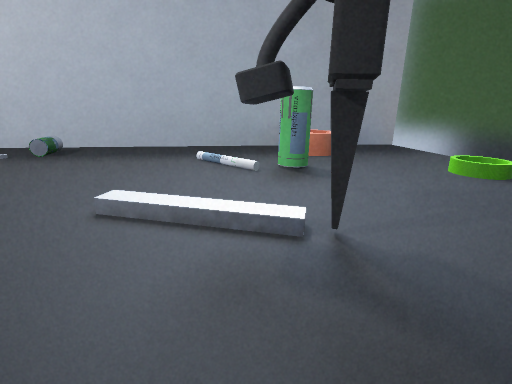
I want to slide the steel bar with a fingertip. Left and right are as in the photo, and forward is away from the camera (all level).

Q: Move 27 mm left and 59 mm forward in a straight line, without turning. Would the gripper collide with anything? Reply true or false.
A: false
